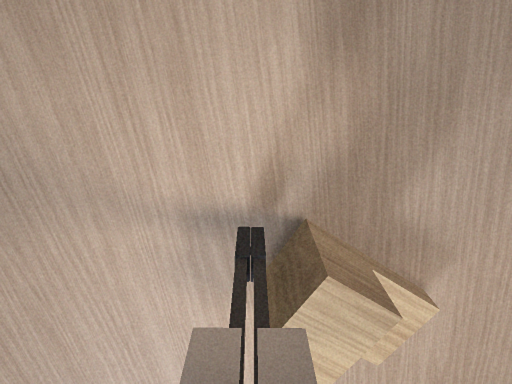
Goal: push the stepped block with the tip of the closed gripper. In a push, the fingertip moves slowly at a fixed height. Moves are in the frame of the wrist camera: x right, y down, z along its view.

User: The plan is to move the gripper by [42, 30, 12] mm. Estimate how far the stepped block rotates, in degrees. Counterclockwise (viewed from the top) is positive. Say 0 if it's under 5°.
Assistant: 0
